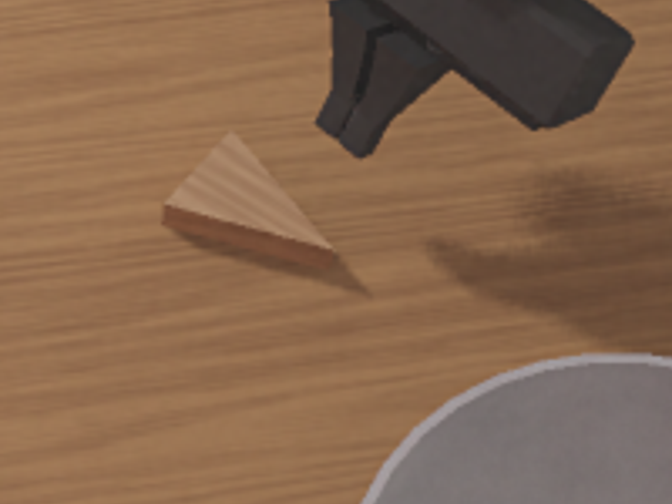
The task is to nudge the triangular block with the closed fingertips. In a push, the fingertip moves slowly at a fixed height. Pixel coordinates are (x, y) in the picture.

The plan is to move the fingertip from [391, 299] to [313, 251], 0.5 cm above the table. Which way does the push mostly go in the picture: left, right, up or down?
left

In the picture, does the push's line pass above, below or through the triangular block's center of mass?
Through it

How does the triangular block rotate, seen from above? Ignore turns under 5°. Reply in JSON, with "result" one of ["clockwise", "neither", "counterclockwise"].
{"result": "neither"}
